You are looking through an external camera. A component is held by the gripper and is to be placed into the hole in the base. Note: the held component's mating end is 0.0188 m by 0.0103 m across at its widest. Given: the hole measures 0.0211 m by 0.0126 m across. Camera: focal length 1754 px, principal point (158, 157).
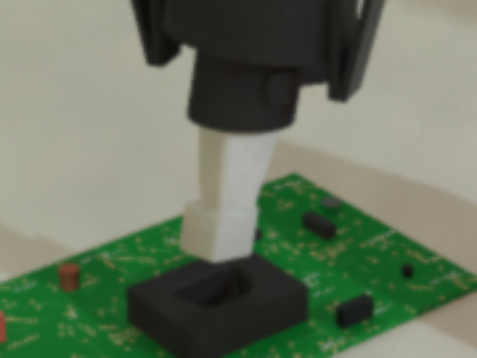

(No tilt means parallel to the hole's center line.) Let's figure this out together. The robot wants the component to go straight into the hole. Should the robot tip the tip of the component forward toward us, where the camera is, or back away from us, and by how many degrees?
Back away from us, 6 degrees.
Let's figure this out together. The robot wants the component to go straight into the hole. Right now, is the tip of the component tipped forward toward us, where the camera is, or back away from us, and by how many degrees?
Forward toward us, 6 degrees.
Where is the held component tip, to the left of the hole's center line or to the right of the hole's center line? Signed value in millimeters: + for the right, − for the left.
1
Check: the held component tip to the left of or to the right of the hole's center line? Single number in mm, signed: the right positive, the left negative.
1
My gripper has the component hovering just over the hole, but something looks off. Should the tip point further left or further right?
Further right.
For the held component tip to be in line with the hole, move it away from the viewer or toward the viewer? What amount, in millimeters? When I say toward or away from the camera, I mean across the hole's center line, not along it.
away, 3 mm
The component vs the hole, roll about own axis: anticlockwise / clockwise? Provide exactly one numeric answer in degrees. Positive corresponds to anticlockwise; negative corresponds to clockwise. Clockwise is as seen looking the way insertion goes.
2
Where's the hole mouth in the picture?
(217, 286)
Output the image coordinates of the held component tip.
(219, 250)
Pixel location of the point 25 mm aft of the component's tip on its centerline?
(234, 155)
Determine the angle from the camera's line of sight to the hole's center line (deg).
59°
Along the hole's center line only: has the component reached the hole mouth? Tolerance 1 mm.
no
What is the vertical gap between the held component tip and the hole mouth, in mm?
12 mm
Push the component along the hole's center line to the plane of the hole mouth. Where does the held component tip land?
(220, 293)
